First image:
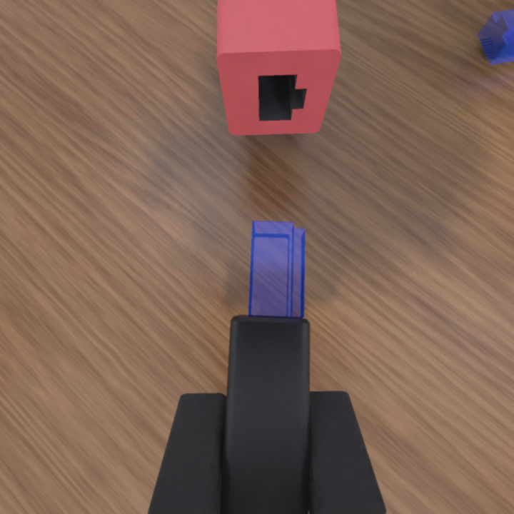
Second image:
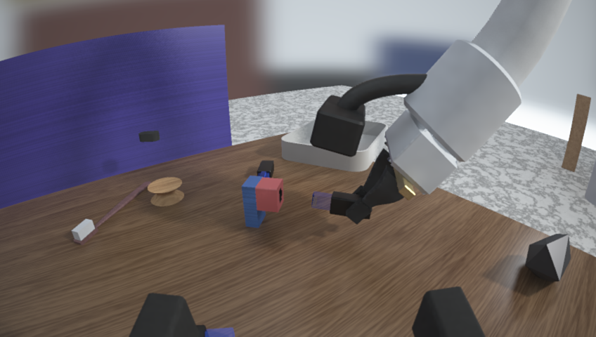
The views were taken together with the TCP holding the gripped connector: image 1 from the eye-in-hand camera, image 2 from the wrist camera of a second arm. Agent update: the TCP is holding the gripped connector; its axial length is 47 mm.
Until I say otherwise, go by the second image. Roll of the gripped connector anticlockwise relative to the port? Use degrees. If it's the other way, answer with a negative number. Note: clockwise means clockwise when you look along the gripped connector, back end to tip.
0
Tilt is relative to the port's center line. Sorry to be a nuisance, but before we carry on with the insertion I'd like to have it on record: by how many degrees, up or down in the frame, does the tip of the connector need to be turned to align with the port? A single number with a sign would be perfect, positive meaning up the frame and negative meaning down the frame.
-5°
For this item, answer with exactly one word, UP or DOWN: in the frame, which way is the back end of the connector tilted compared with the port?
DOWN
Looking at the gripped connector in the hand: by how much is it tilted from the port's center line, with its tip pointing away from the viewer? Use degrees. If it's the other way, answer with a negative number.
1
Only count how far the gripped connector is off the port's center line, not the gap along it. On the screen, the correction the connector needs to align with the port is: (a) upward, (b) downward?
(a) upward
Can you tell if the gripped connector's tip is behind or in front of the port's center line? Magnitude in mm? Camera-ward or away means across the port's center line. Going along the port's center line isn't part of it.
1.3 mm in front
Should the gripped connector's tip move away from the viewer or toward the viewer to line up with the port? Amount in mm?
1.3 mm away
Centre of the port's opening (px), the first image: (276, 100)
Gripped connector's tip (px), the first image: (272, 230)
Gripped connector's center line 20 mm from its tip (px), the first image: (268, 347)
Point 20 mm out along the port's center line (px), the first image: (280, 193)
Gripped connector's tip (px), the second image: (312, 199)
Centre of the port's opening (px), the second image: (280, 195)
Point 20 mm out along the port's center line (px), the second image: (304, 197)
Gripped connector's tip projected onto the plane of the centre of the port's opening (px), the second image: (279, 196)
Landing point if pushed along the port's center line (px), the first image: (267, 101)
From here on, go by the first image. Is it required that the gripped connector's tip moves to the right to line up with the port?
Yes
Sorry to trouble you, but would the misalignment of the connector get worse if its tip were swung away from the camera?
No
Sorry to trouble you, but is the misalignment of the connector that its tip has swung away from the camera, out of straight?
No
